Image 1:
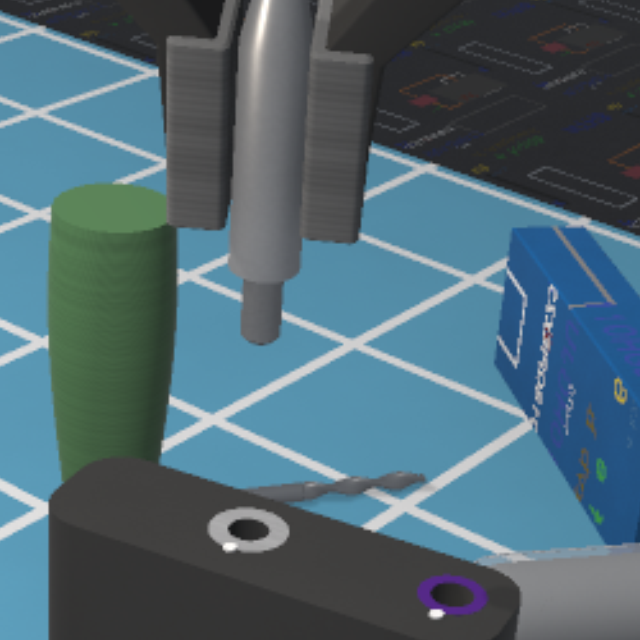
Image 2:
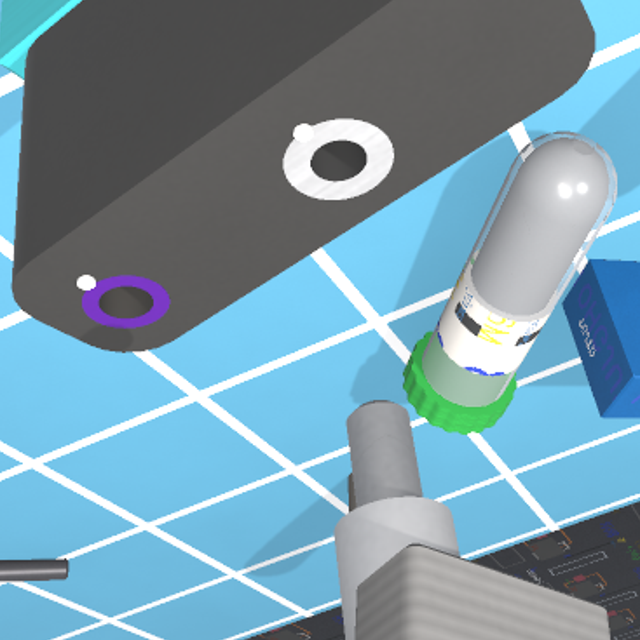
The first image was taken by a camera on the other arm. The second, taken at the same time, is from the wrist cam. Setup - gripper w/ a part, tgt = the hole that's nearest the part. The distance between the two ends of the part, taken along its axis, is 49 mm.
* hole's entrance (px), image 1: x=248, y=529
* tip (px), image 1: x=259, y=338
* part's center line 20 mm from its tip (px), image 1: x=267, y=204
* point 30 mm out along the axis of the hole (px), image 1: x=260, y=345
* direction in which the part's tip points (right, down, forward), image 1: [-0.08, 0.83, 0.56]
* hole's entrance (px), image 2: x=339, y=160
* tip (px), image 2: x=376, y=412
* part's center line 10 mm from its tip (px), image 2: x=391, y=514
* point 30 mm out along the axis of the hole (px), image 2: x=386, y=396
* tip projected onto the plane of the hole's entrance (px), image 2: x=327, y=157
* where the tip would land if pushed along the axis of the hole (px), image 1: x=247, y=534

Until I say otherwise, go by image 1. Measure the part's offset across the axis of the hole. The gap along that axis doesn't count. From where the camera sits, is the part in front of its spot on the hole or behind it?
in front

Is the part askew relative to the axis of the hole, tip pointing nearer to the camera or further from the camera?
further

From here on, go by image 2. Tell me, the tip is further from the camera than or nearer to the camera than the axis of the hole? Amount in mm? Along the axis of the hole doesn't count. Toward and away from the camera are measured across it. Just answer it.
0.8 mm nearer

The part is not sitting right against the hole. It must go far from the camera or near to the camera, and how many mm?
Far from the camera, by 0.8 mm.
